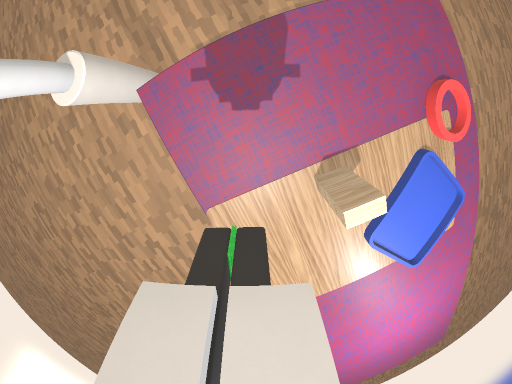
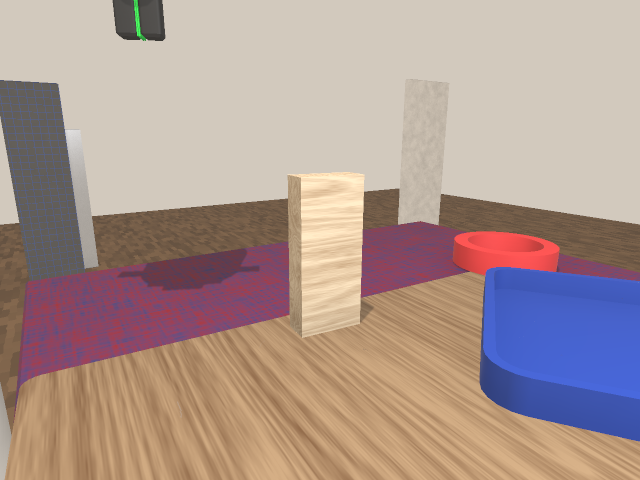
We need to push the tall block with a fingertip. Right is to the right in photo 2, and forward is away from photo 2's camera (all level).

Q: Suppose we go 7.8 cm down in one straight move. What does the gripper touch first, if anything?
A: Nothing
